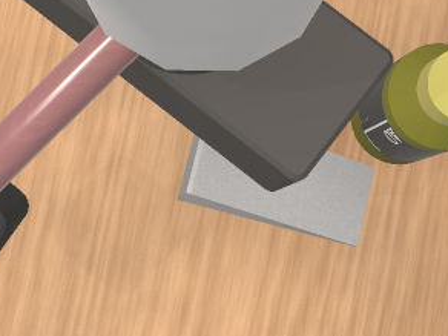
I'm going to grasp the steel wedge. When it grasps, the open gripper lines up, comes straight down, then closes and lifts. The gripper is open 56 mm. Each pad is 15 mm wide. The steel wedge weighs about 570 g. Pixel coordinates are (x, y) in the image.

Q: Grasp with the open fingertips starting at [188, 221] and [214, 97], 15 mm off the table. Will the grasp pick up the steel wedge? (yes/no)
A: yes
